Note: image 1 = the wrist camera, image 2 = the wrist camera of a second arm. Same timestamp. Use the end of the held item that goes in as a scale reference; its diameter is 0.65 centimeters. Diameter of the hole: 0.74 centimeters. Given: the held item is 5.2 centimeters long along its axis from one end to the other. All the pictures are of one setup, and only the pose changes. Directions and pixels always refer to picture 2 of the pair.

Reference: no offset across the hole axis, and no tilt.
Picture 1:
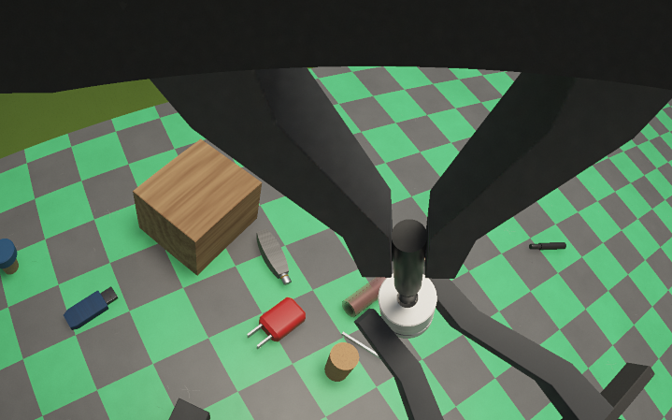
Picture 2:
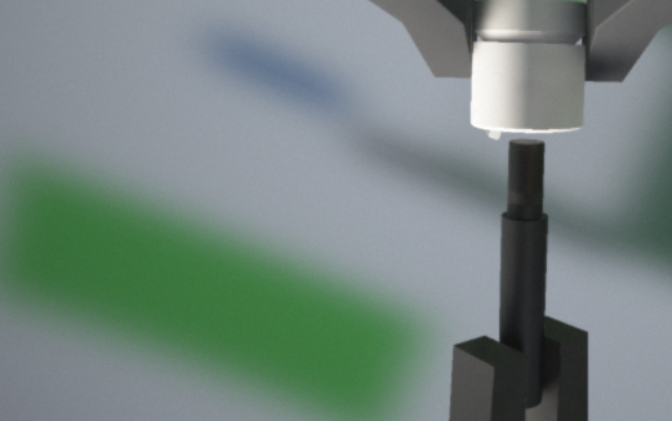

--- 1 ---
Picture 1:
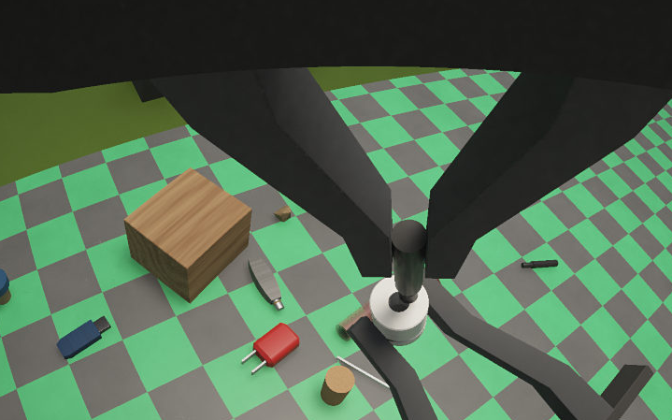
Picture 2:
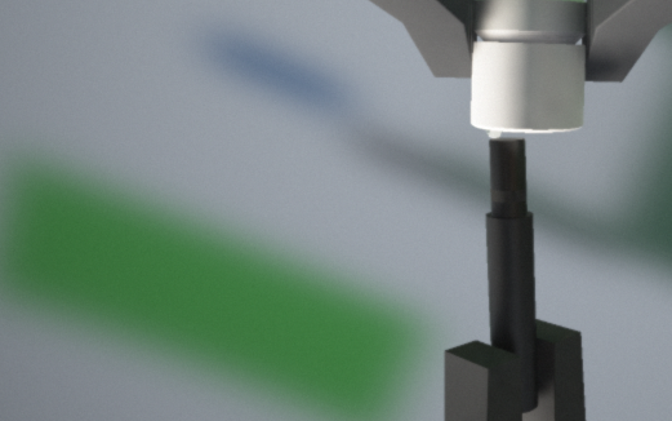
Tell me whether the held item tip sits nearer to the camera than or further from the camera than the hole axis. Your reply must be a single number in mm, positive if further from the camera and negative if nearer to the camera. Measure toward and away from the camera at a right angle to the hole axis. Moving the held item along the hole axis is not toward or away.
-1.0
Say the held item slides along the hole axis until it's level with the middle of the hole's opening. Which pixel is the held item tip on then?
(507, 125)
